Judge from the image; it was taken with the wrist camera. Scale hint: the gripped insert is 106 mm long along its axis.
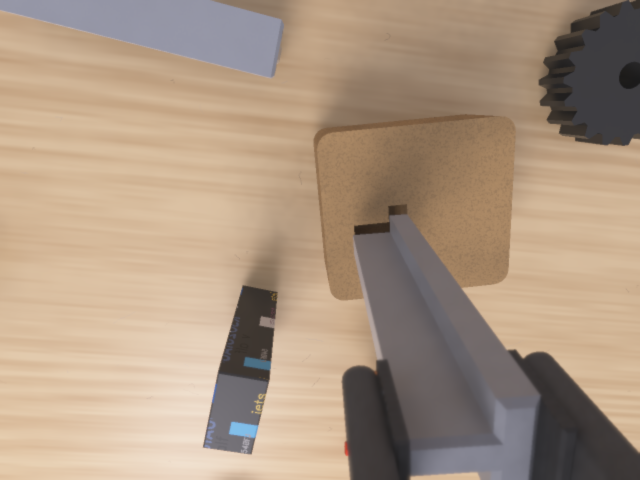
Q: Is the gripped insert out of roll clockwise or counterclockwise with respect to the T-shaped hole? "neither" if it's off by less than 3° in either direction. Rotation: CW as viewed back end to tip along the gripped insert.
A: neither
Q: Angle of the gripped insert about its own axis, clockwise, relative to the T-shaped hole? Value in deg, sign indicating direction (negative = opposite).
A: +0.4
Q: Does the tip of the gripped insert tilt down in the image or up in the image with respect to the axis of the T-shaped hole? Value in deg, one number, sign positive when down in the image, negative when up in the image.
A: -1.2
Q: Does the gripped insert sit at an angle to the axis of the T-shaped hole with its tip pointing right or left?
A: right
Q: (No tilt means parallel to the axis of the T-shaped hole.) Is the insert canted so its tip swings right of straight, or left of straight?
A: Right
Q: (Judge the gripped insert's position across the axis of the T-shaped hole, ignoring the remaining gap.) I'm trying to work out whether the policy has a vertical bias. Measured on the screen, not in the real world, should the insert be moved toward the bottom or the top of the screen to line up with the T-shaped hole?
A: Top
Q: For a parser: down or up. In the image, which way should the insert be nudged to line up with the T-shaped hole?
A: up
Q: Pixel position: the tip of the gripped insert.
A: (380, 241)
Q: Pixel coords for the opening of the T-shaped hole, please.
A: (381, 232)
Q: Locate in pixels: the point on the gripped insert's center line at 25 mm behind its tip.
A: (390, 265)
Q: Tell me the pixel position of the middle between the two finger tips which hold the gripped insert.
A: (444, 393)
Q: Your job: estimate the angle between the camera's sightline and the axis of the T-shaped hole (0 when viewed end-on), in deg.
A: 20.4
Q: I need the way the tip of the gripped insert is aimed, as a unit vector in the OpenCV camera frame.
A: [0.00, -0.33, 0.95]
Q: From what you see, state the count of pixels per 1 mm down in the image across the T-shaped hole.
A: 2.3
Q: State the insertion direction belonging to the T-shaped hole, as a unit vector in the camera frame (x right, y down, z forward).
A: [-0.06, -0.31, 0.95]
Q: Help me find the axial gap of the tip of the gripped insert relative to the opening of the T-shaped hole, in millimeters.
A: 7.8
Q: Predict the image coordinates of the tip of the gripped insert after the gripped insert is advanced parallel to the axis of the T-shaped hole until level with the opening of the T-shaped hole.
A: (376, 235)
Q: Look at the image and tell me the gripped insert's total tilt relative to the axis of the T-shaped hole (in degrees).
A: 3.3
